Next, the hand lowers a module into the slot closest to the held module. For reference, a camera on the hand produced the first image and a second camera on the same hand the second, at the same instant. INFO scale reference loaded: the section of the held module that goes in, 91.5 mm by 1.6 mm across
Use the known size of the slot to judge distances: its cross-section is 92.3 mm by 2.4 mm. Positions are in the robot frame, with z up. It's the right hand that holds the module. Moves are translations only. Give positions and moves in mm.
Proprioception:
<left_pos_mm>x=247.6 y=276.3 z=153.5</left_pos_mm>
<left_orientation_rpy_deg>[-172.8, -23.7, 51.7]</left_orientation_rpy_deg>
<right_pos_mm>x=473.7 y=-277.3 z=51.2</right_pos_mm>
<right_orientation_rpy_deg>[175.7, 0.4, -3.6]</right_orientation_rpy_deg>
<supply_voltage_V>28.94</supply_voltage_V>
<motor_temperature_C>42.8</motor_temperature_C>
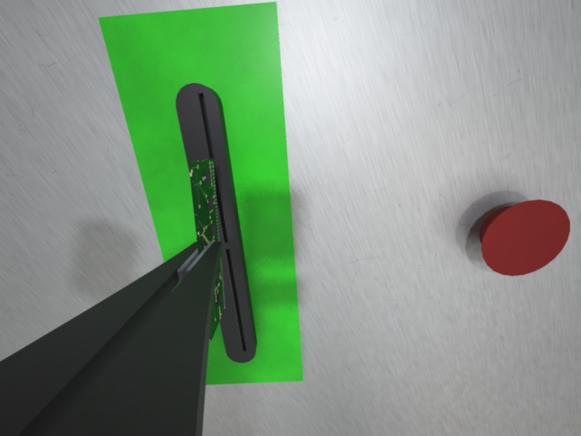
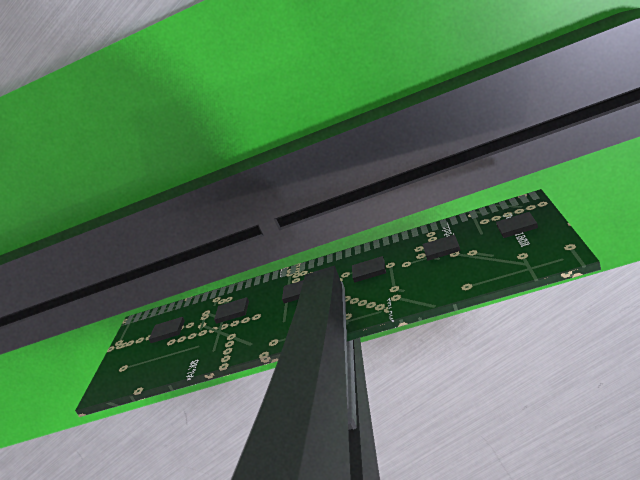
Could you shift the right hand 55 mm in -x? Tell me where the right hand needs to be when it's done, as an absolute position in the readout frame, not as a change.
x=418.7 y=-277.3 z=51.2
